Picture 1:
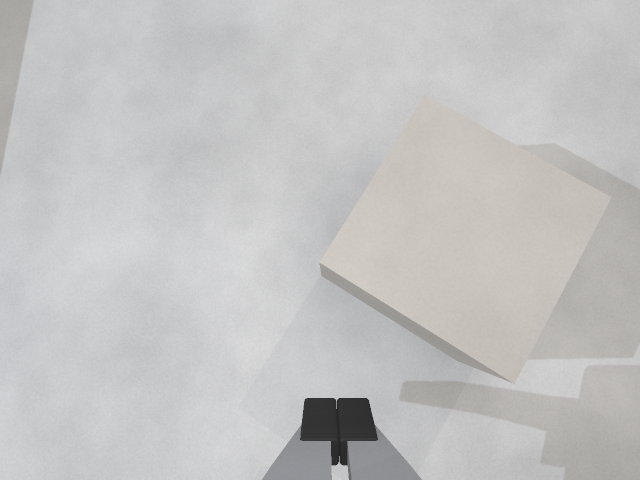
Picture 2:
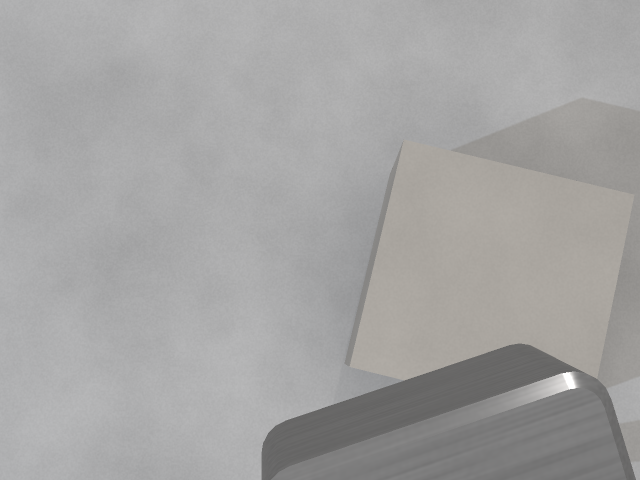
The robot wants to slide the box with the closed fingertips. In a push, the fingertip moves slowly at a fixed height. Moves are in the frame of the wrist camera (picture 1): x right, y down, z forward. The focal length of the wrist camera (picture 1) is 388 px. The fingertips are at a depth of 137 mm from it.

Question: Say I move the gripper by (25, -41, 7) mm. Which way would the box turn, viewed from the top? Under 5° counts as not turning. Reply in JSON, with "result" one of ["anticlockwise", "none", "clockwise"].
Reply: {"result": "none"}

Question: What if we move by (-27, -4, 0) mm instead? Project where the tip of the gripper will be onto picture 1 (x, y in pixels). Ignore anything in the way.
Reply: (258, 397)
